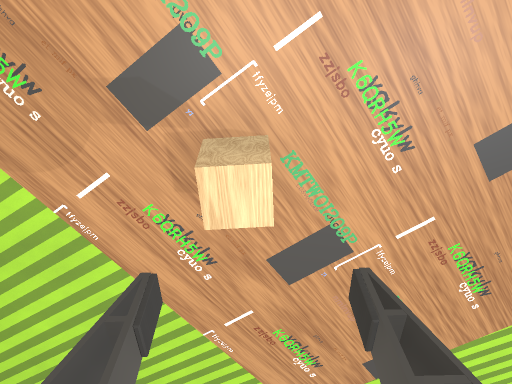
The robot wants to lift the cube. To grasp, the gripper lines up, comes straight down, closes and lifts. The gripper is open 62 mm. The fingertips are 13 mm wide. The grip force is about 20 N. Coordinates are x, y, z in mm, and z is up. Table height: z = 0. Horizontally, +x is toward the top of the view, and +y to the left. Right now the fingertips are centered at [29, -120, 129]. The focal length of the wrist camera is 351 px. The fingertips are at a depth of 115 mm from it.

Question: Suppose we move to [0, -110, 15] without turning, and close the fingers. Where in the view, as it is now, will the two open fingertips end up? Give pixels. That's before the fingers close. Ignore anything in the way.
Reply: [189, 189] and [285, 188]

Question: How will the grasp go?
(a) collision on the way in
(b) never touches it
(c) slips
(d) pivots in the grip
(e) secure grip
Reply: e
